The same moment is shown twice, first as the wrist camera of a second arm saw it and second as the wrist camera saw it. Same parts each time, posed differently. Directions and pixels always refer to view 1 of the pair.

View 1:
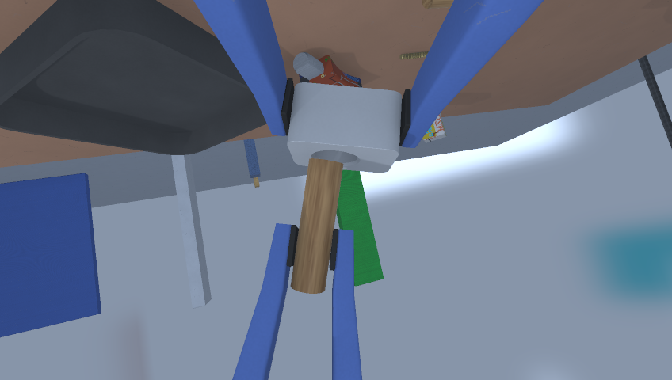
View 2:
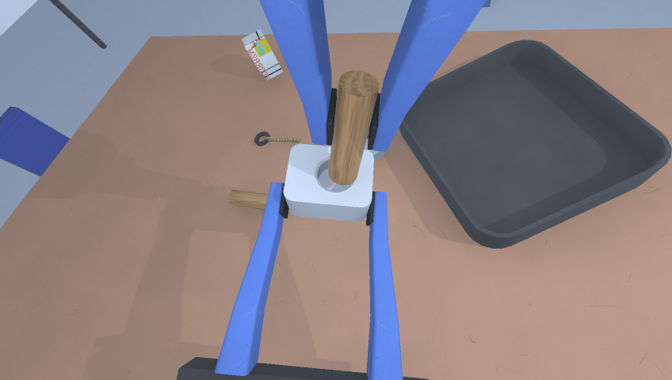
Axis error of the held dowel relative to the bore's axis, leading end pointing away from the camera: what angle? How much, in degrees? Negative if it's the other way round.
-12
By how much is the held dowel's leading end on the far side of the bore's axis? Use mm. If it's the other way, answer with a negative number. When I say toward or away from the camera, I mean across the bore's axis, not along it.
-0.1
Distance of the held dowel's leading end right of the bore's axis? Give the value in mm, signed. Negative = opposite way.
-3.5
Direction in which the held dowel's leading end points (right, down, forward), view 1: [0.14, -0.99, 0.02]
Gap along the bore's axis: 1.6 mm

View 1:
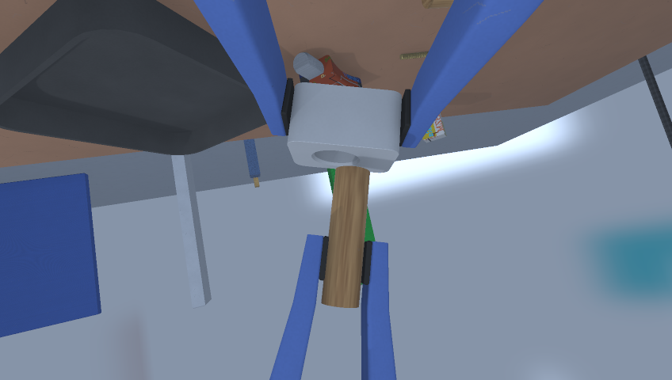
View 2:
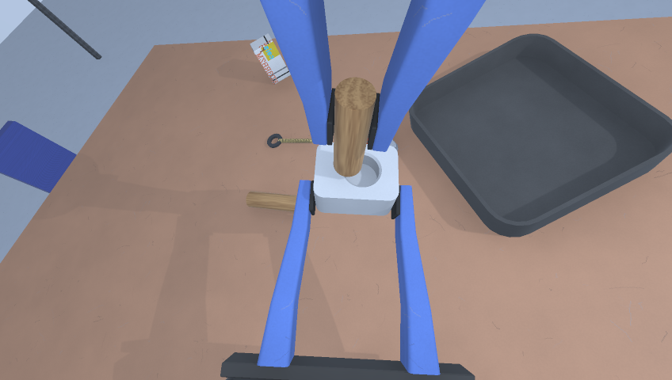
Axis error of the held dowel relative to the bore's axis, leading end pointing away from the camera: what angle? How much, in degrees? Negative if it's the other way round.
0
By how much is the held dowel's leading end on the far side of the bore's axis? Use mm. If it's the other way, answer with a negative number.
0.3
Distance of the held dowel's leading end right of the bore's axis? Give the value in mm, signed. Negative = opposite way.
7.1
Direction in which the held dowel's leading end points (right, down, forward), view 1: [0.10, -0.97, 0.22]
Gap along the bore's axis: 4.3 mm

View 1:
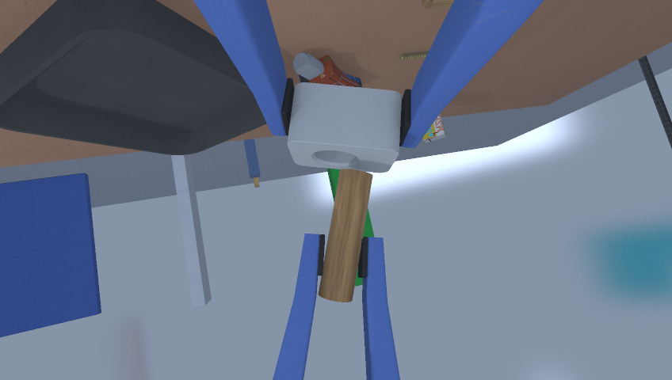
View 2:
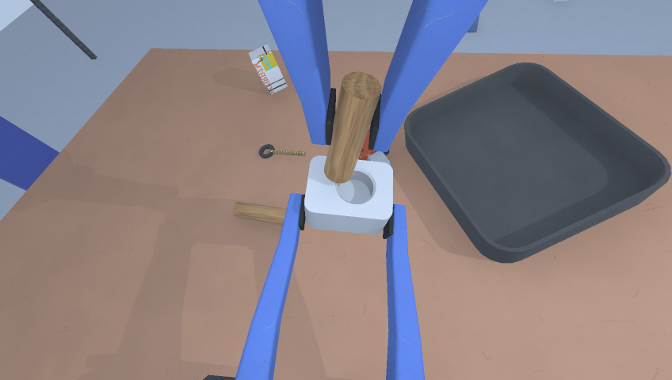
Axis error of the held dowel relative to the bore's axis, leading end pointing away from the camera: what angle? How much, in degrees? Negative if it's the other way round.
-7
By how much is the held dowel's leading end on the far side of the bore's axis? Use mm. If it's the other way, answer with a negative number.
4.8
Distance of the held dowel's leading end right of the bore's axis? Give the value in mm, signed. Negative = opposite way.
8.7
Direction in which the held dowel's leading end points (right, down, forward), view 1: [0.17, -0.98, 0.10]
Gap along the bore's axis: 3.6 mm

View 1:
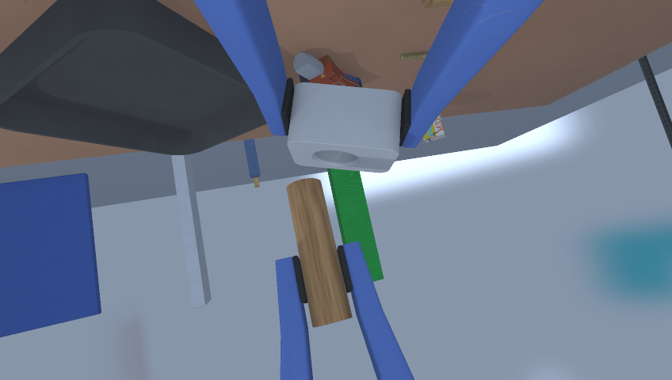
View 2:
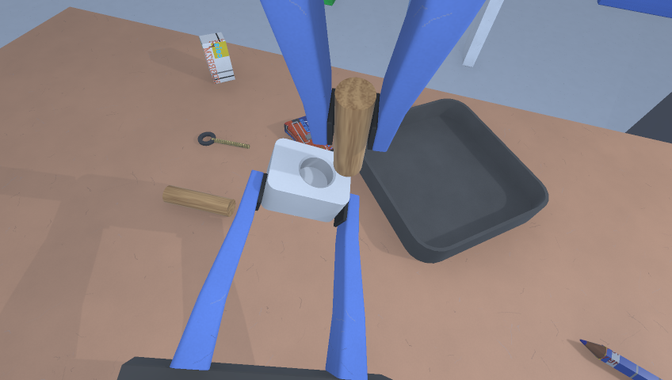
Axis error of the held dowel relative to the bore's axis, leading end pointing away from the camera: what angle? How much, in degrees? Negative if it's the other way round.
10
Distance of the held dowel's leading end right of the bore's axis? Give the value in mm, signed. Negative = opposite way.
-11.1
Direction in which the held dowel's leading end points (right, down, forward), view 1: [-0.23, -0.91, 0.34]
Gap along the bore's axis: 12.0 mm

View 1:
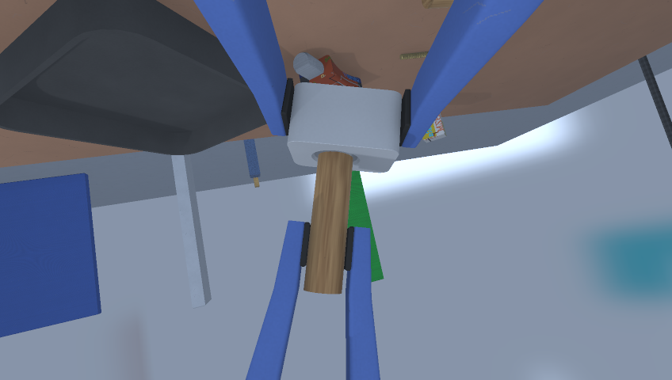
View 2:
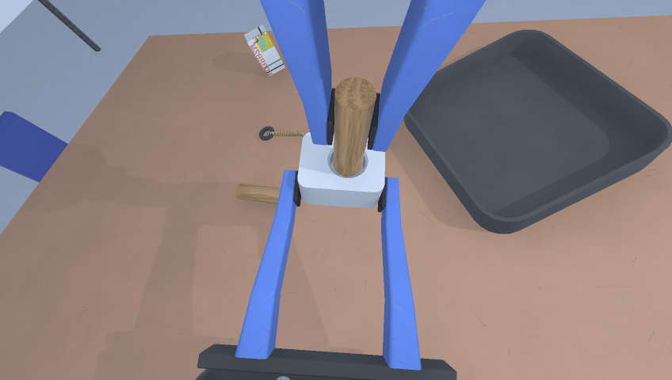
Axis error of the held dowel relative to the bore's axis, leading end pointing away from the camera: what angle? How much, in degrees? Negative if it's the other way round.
0
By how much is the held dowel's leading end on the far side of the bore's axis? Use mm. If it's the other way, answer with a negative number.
-2.2
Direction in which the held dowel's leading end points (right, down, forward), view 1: [0.09, -0.97, 0.22]
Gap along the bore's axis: 0.1 mm
